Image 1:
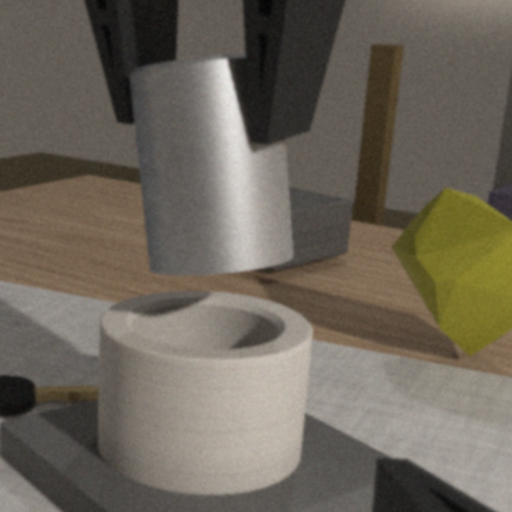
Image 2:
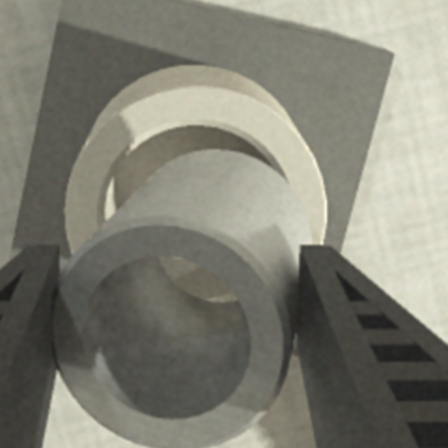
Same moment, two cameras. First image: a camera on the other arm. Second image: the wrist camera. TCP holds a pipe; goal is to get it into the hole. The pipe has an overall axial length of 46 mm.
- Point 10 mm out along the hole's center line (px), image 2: (196, 230)
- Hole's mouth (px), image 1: (205, 321)
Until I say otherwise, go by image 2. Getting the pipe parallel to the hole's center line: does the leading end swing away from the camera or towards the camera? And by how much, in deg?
Towards, 2 degrees
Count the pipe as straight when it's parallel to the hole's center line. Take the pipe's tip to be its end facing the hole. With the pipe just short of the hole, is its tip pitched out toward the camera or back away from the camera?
Back away from the camera
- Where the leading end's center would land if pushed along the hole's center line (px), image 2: (214, 216)
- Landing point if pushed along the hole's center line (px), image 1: (217, 325)
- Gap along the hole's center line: 15.6 mm
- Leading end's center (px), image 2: (217, 240)
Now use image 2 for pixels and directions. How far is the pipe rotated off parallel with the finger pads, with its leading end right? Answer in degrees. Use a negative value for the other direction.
11
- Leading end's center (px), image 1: (220, 262)
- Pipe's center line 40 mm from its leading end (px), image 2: (173, 322)
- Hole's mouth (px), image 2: (195, 216)
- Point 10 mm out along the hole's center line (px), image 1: (207, 282)
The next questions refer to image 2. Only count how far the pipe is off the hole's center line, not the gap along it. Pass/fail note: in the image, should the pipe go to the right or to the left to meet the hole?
To the left
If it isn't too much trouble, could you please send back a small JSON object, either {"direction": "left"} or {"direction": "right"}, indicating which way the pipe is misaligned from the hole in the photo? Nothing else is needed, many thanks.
{"direction": "right"}
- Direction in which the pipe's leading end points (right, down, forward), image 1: [0.11, 0.97, 0.21]
